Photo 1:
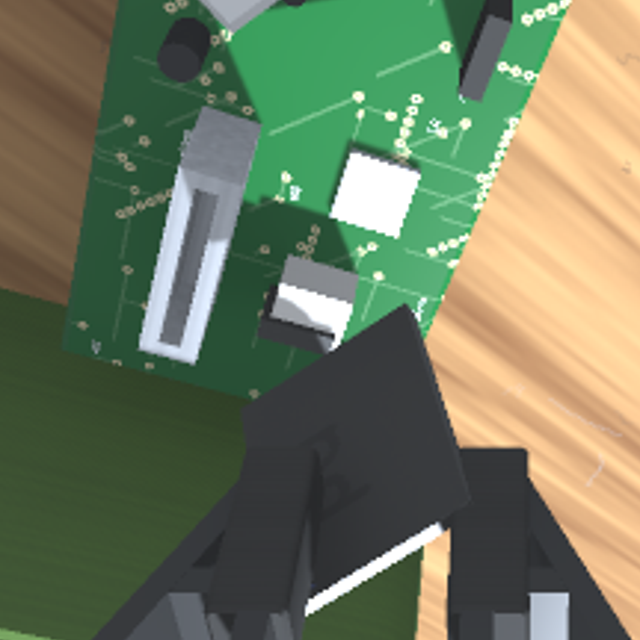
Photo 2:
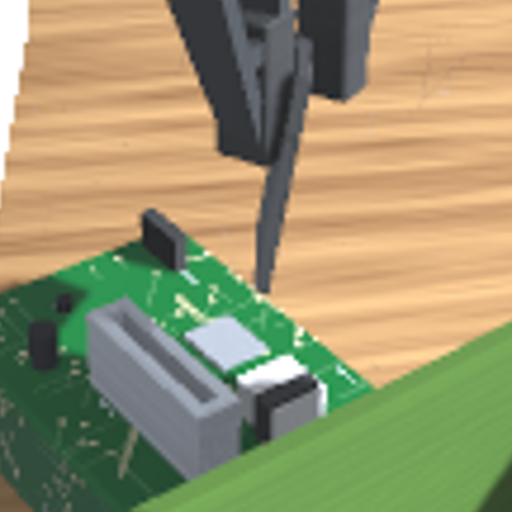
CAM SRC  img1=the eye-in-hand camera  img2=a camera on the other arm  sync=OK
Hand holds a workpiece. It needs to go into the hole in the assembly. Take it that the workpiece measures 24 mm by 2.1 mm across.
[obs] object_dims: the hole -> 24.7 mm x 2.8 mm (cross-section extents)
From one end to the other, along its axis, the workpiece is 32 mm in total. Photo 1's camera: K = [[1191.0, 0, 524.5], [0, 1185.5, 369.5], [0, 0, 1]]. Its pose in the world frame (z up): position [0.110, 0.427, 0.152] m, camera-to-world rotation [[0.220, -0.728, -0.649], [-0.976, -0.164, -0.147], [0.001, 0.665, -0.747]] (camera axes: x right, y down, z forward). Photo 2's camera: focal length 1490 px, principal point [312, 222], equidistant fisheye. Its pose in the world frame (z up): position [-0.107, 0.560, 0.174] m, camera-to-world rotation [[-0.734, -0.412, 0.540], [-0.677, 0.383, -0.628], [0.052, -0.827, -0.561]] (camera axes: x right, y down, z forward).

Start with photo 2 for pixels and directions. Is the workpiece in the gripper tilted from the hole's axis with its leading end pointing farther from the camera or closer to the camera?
closer

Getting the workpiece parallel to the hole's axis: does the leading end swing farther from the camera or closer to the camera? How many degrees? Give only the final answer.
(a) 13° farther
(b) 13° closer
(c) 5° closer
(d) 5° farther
a

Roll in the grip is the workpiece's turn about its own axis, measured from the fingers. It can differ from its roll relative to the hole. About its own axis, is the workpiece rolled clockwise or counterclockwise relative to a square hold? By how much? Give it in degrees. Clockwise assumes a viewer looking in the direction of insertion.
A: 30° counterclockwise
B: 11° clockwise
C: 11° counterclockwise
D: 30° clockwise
A

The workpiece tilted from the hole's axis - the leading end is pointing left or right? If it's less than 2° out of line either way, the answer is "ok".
left

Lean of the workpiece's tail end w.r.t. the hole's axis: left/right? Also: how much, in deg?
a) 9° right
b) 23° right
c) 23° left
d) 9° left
a

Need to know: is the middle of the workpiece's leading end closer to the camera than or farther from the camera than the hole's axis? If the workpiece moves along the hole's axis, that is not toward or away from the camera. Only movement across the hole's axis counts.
farther

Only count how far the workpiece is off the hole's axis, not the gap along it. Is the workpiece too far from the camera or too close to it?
Too far from the camera, by 11.2 mm.

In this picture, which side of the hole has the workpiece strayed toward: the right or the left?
It has strayed toward the right.

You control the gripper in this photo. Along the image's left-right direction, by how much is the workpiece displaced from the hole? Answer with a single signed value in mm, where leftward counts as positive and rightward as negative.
-14.5 mm

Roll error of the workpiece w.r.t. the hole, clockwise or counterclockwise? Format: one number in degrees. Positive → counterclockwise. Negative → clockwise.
-39
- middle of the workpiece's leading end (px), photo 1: [326, 360]
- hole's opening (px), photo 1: [187, 272]
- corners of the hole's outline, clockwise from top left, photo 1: [194, 188], [218, 195], [180, 347], [158, 341]
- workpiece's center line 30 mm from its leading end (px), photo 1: [371, 552]
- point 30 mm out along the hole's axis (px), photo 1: [125, 449]
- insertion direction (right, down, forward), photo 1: [0.00, -0.67, 0.75]
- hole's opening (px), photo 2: [160, 355]
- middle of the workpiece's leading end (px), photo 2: [261, 260]
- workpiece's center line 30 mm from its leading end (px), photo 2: [300, 66]
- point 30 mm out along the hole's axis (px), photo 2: [159, 180]
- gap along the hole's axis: 9.2 mm
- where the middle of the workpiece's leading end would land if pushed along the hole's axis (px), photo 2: [259, 309]
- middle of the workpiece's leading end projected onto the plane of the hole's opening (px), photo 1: [335, 312]

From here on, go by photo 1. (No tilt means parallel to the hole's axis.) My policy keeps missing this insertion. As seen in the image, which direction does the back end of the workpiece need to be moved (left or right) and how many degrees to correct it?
Left, 15 degrees

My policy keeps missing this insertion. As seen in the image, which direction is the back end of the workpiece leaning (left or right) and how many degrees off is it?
Right, 15 degrees
